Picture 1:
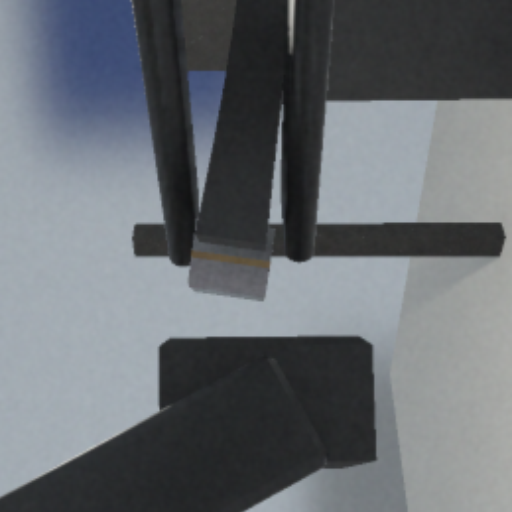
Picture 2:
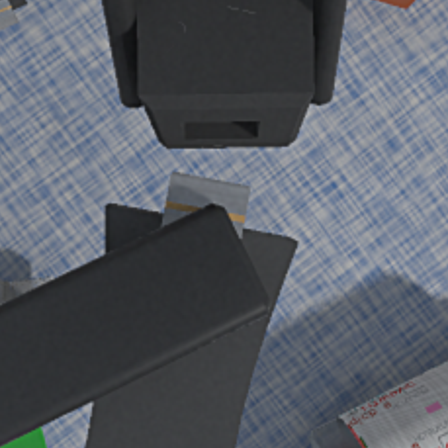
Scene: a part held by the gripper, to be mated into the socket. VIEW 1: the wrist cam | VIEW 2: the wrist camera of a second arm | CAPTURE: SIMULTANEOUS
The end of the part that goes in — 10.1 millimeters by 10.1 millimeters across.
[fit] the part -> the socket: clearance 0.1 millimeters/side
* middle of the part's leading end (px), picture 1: [227, 294]
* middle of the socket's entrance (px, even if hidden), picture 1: [259, 349]
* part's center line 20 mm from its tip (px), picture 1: [249, 142]
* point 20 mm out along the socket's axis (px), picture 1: [256, 206]
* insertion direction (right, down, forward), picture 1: [0.02, 1.00, -0.08]
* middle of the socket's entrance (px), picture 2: [220, 130]
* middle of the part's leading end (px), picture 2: [210, 178]
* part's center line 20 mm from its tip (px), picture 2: [182, 326]
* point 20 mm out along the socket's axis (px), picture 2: [223, 277]
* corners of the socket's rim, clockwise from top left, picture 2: [180, 122], [260, 121], [257, 138], [184, 139]
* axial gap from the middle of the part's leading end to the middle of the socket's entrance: 7 mm
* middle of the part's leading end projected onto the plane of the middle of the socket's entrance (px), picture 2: [209, 123]
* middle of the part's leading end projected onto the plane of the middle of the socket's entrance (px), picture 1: [228, 347]

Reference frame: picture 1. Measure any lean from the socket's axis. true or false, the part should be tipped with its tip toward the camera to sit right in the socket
true

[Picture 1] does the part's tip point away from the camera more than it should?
yes

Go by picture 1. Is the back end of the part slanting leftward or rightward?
It slants rightward.

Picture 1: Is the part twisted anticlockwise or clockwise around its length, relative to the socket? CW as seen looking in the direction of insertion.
clockwise

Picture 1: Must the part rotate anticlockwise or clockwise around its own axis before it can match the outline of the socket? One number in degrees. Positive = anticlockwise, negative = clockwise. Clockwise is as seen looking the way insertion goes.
4

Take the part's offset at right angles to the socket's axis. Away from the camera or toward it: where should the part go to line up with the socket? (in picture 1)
Away from it

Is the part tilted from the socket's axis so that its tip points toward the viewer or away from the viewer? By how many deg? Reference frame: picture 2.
9 degrees toward

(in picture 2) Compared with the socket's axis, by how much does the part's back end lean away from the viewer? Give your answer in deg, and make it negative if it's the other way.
9
